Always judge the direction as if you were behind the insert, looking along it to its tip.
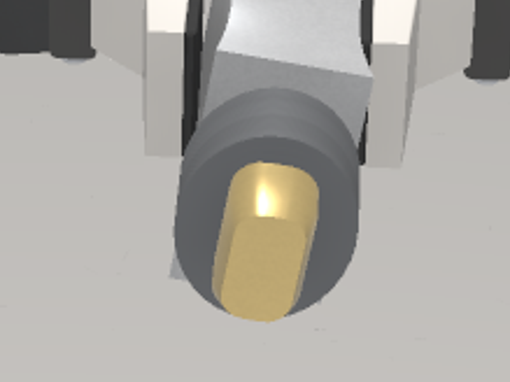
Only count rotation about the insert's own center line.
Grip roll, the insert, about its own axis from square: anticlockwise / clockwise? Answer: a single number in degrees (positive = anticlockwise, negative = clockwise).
8.4
